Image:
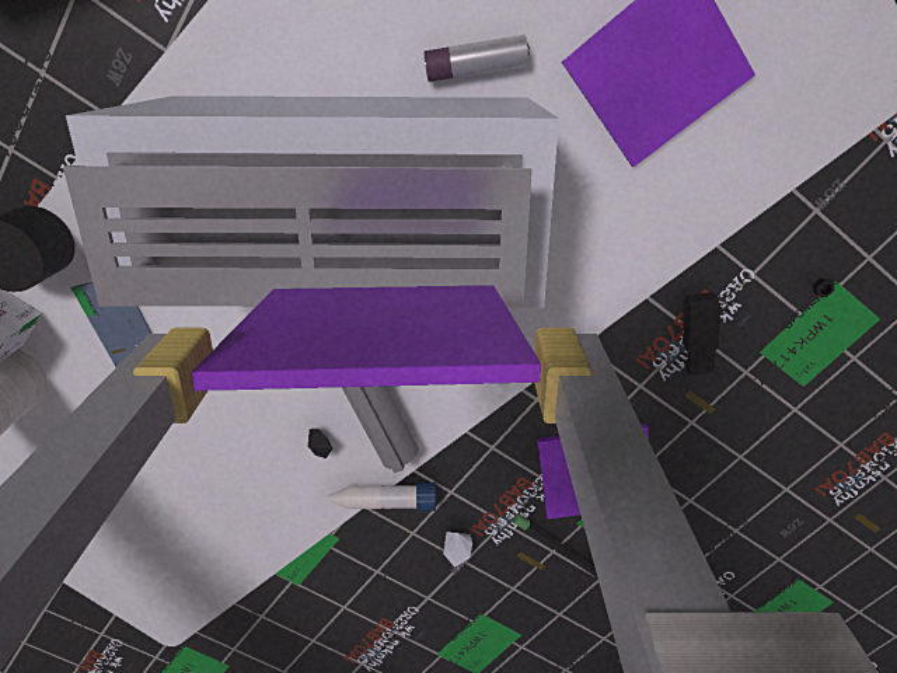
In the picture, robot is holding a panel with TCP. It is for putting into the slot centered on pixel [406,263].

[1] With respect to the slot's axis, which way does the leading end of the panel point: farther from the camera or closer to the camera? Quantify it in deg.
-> 9 degrees farther
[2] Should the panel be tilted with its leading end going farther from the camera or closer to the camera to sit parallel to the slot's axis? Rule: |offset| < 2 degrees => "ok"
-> Closer
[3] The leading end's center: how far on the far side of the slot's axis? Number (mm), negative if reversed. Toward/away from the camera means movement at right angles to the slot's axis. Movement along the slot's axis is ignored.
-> -1.7
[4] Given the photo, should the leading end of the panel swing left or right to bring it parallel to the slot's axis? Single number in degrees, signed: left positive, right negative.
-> -1
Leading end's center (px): (384, 293)
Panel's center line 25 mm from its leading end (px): (380, 314)
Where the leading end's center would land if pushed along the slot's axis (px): (394, 255)
